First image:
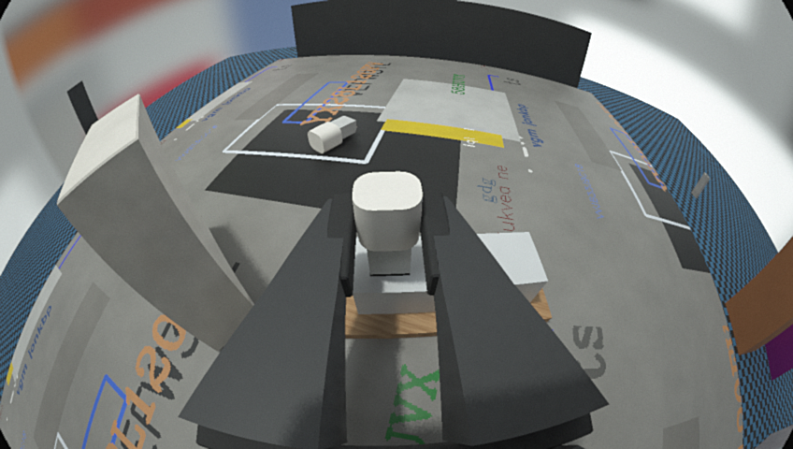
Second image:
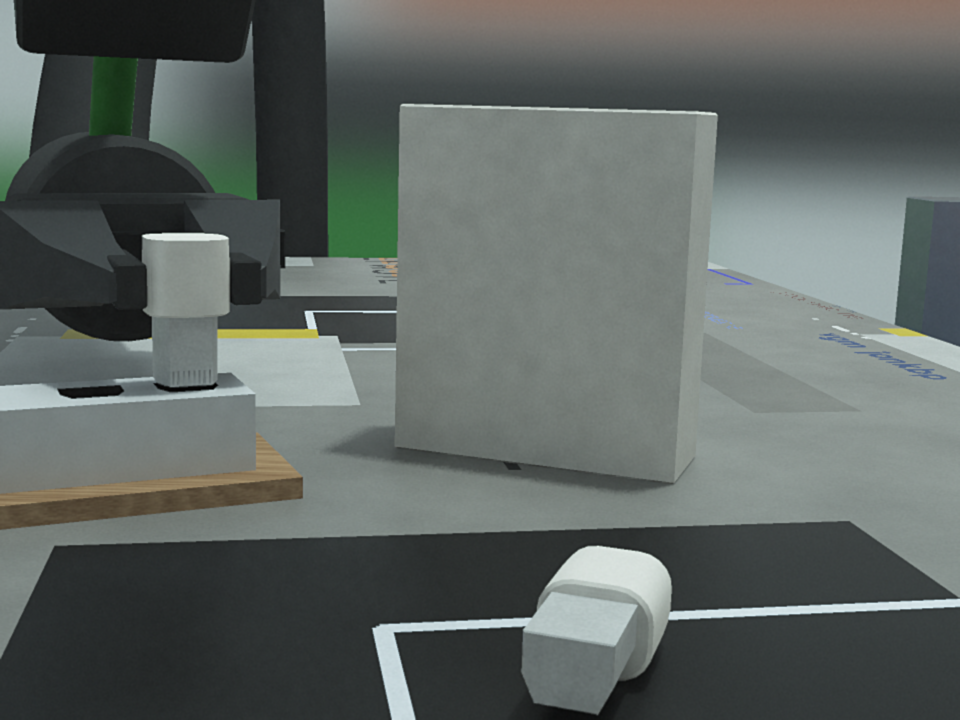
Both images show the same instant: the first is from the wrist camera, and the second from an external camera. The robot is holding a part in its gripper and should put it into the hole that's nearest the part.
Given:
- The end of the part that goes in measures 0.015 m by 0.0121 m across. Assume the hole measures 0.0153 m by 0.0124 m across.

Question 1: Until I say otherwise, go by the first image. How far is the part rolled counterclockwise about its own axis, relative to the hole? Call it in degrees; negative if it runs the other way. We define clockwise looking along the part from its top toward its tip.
0.0
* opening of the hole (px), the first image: (389, 262)
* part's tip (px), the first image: (389, 261)
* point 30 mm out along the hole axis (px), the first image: (388, 208)
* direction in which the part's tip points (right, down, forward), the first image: [0.00, 0.67, 0.74]
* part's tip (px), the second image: (187, 381)
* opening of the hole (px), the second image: (187, 386)
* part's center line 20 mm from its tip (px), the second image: (186, 303)
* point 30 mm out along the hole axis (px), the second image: (185, 268)
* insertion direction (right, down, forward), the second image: [-0.03, 0.98, 0.19]
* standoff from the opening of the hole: 1.2 mm
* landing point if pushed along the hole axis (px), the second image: (187, 386)
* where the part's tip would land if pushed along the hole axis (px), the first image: (389, 262)
